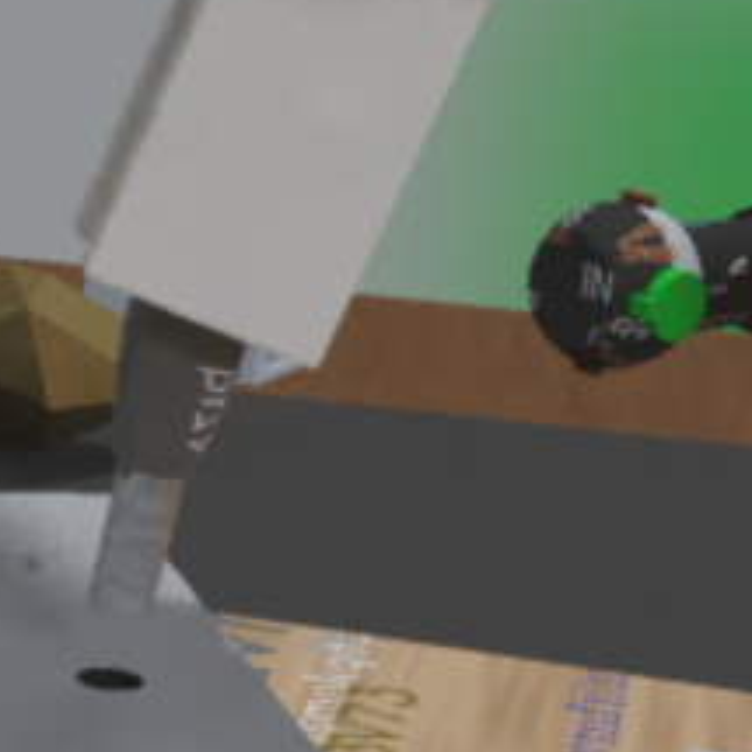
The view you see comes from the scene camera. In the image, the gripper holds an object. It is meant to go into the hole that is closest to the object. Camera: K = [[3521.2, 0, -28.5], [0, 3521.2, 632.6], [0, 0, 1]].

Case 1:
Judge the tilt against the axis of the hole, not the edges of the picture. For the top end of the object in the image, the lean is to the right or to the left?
right

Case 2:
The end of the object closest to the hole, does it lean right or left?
It leans left.

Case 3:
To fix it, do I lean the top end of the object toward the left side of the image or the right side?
Left side

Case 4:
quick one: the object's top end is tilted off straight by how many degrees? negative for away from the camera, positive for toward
+4.9°

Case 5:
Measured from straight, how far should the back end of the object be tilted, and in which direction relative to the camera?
4.9°, away from the camera
